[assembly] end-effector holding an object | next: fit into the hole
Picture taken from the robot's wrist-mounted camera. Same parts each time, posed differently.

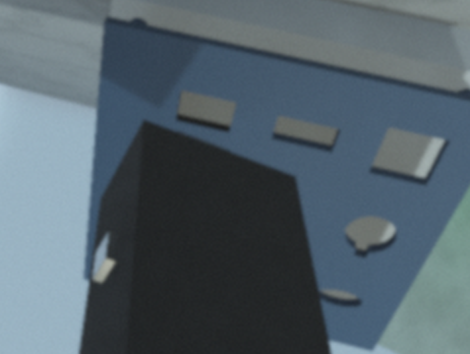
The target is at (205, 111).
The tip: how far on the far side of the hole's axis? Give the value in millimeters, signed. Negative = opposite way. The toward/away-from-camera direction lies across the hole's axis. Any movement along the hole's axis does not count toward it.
1.7
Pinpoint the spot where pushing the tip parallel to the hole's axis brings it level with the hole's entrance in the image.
(204, 118)
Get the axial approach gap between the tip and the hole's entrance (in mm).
12.6 mm

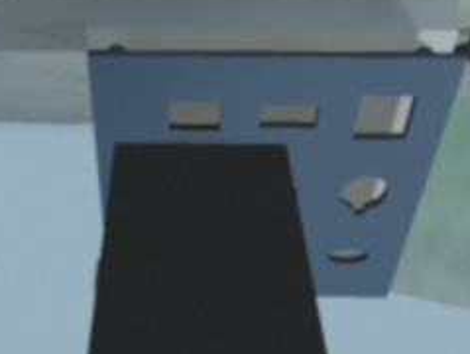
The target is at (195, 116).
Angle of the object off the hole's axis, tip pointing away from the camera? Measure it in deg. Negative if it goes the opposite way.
0
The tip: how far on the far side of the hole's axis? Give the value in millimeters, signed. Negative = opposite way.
-6.2
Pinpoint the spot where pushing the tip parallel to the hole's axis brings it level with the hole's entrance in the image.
(195, 94)
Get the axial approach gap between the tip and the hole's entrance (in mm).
20.4 mm

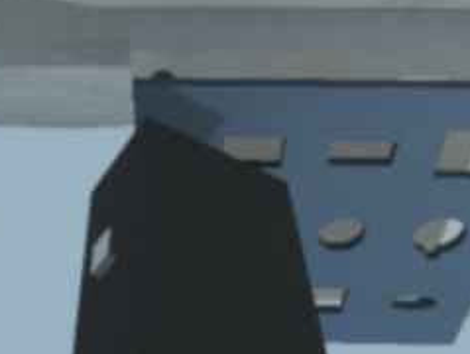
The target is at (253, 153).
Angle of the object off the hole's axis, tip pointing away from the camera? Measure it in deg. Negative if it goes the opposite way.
0
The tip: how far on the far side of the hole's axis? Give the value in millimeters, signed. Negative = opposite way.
-1.8
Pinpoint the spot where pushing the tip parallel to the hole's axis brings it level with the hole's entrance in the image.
(186, 151)
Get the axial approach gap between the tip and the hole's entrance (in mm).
0.4 mm

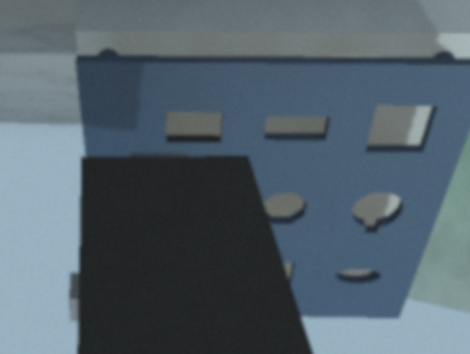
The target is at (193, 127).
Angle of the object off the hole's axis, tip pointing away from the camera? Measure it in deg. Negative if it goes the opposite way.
3
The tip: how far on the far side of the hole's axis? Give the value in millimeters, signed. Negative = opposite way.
3.1
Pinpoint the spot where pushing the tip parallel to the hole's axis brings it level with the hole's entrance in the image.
(158, 138)
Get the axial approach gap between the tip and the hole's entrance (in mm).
9.4 mm

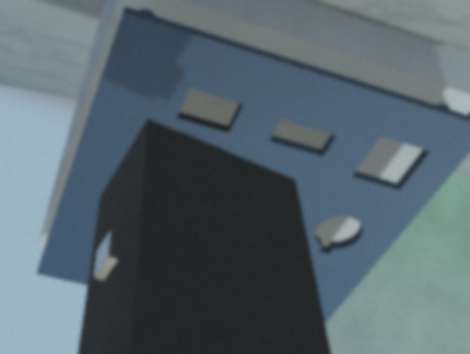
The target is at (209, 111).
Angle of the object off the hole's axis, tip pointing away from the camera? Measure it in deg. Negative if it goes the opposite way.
0
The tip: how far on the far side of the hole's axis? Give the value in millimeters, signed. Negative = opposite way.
2.6
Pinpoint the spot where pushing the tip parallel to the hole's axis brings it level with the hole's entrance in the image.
(194, 121)
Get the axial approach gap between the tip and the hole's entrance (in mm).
10.9 mm

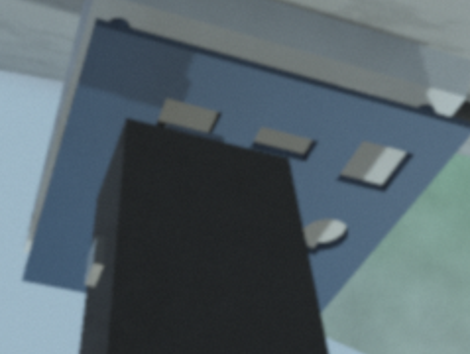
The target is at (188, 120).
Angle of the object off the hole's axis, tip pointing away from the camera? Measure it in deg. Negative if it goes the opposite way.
0
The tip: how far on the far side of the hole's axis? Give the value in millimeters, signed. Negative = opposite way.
0.0
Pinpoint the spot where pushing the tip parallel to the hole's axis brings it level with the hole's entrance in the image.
(188, 120)
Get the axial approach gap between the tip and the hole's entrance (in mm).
7.2 mm

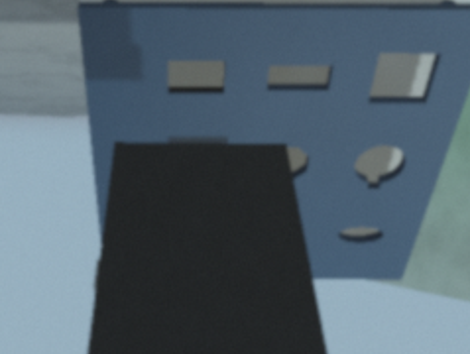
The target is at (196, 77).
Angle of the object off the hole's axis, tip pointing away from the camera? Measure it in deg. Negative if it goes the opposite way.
0
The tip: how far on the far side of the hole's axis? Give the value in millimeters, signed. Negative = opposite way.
7.9
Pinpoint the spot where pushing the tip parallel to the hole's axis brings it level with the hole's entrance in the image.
(196, 107)
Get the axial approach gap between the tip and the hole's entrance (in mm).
15.3 mm

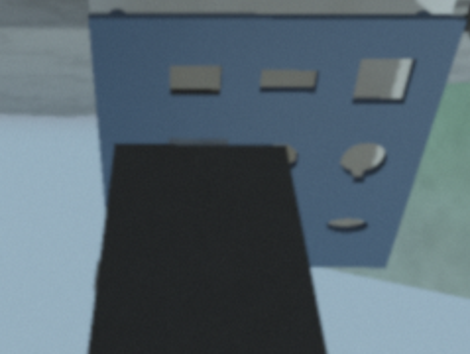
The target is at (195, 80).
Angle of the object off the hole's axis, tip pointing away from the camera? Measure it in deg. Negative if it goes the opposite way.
0
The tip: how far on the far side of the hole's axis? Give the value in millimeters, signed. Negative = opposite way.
0.0
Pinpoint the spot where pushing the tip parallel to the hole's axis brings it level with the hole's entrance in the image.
(195, 80)
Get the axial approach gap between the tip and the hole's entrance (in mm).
26.6 mm
